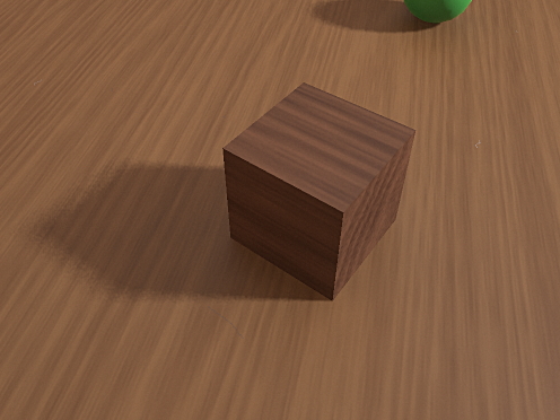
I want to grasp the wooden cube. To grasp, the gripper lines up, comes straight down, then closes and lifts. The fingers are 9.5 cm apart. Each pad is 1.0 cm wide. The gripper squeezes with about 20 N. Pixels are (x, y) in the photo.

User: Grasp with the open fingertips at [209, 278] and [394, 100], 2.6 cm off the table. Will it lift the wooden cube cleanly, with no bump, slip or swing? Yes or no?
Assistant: Yes
